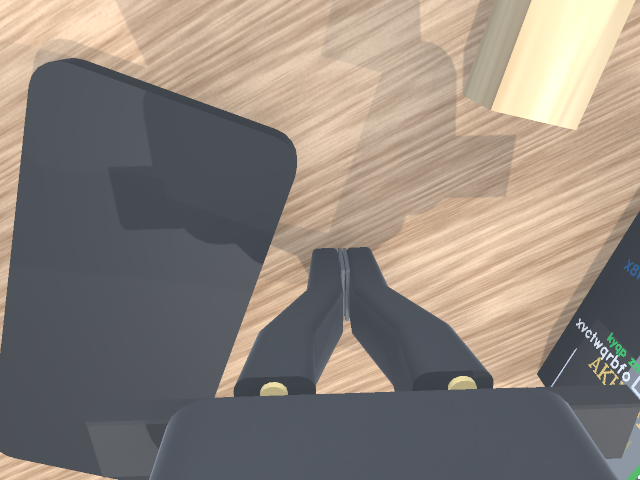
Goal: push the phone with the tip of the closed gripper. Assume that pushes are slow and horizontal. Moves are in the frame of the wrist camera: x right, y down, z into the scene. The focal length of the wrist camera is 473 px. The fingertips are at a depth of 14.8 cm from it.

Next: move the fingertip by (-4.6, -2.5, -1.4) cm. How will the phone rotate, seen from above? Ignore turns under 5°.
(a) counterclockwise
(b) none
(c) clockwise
a
